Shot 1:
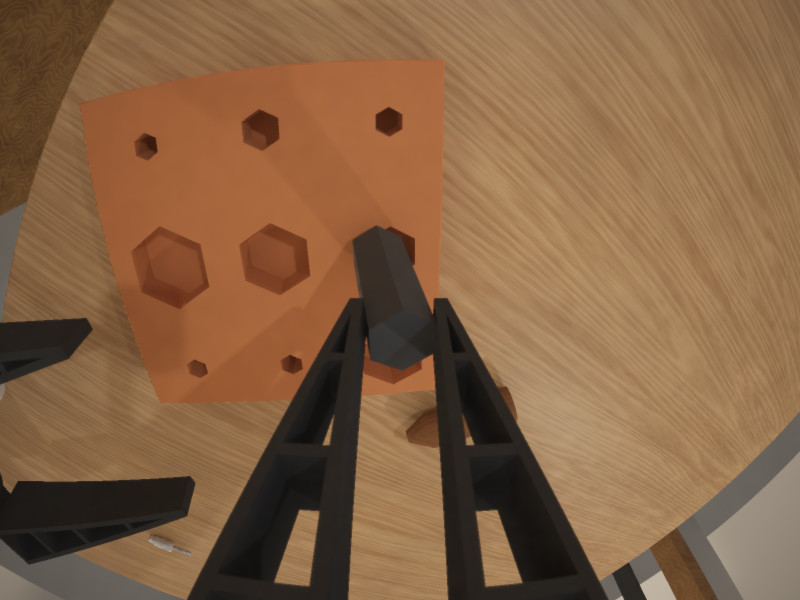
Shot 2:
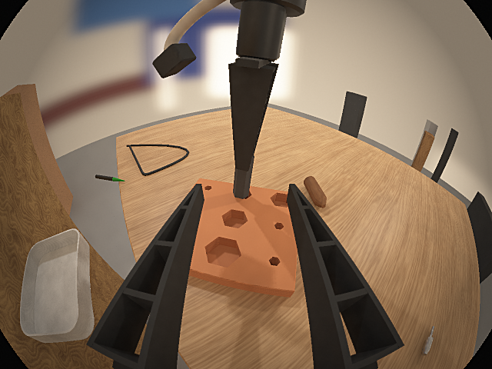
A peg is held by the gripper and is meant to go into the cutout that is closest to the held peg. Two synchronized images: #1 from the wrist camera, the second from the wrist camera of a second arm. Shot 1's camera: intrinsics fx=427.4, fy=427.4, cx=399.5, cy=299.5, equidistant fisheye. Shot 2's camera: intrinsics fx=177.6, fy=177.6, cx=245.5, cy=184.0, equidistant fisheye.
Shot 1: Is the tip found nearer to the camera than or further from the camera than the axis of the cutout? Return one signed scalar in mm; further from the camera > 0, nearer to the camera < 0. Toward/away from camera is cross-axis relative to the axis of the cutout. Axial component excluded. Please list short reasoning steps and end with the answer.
Shot 1: tip at (376, 250), cutout at (390, 252)
Shot 2: tip at (240, 194), cutout at (243, 193)
Let g be the gap along the axis, d the offset away from shot 1's camera, and s the offset to the right in shot 1
s ≈ -5.3 mm
In shot 1 it looks -2.5 mm out along the axis: 0.39 g + 0.92 d + 0.04 s = -2.5
In shot 2 it looks -0.5 mm out along the axis: 0.77 g - 0.01 d + 0.63 s = -0.5
Solving: g = 3.6 mm, d = -4.0 mm
Answer: -4.0
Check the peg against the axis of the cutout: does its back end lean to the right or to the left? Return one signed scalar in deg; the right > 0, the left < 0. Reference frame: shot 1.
2
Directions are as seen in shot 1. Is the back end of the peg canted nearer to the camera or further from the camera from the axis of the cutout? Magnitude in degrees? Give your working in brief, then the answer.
Tip at (376, 250)
50 mm back along its center line: (397, 323)
If it were straight, that would be at (389, 313)
The difference has a component of 12.0 px further from the camera
At about 2.84 px/mm, that's 12.0 / 2.84 = 4.2 mm
Its back end leans asin(4.2 / 50) = 5° that way, so its tip points nearer to the camera
Answer: 5° further
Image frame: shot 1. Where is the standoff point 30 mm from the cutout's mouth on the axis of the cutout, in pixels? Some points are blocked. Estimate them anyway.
(399, 285)
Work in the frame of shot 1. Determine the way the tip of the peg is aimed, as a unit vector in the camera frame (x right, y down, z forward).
[-0.17, -0.54, 0.83]
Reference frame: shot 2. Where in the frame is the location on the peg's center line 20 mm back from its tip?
(242, 181)
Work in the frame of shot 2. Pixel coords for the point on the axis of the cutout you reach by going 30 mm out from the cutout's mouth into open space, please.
(244, 175)
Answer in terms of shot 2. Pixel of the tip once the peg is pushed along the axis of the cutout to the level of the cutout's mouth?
(240, 196)
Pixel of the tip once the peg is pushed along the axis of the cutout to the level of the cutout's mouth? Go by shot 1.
(376, 247)
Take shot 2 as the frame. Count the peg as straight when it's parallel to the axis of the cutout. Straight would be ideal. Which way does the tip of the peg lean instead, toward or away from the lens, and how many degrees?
Toward the lens, 2°
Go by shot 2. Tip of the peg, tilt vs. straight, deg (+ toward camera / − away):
2°
